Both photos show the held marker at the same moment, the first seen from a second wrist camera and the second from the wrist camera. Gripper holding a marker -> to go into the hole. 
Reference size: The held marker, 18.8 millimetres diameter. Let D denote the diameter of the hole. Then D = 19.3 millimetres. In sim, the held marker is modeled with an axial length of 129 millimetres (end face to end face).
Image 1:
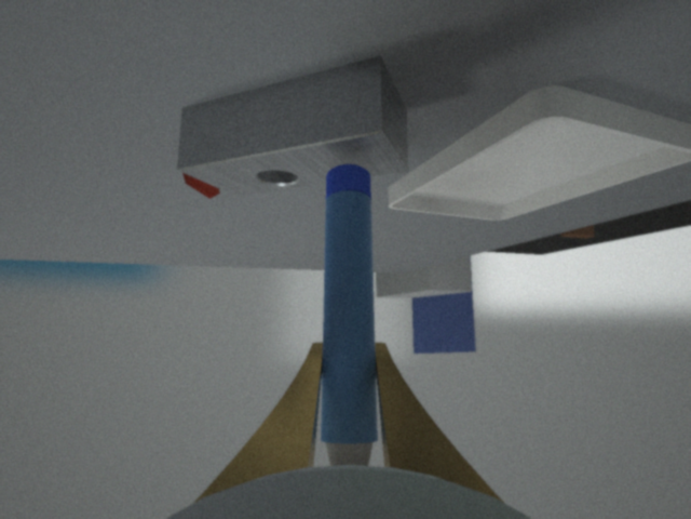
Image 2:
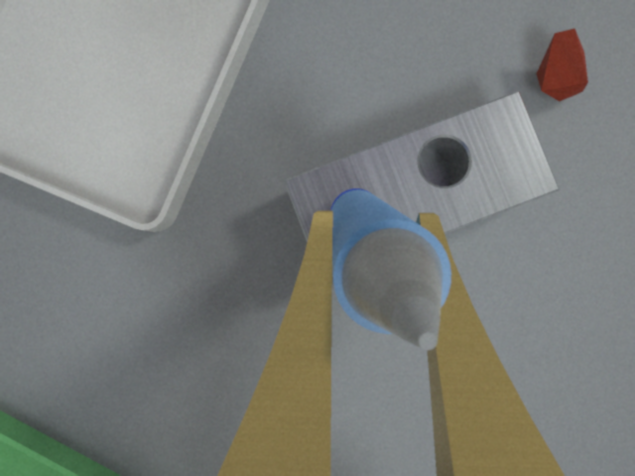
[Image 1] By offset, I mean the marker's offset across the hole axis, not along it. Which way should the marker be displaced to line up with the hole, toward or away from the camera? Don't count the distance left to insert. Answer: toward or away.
away
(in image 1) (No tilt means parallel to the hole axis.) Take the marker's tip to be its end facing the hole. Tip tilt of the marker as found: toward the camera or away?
As found, the tip is tilted 11° away from the camera.
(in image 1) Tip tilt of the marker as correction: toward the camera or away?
As correction, the tip should be tilted 11° toward the camera.
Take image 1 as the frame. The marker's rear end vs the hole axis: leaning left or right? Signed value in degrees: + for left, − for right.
1
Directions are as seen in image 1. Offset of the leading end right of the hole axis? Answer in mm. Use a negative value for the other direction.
31.7
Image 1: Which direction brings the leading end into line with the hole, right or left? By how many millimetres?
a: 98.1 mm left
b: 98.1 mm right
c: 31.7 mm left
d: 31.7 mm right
c
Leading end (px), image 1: [348, 175]
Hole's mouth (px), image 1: [277, 178]
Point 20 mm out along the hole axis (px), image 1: [276, 218]
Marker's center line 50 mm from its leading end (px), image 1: [348, 289]
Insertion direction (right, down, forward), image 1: [0.00, -0.98, 0.17]
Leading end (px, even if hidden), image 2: [355, 213]
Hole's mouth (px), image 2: [444, 161]
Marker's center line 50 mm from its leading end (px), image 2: [366, 232]
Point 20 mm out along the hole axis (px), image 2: [459, 149]
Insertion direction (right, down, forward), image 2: [0.02, 0.04, 1.00]
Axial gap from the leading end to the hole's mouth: 6.6 mm
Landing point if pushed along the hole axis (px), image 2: [354, 215]
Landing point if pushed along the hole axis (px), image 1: [348, 160]
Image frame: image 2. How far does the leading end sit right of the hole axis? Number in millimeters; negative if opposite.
-34.6
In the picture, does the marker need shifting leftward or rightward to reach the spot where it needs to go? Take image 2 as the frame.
It needs shifting rightward.
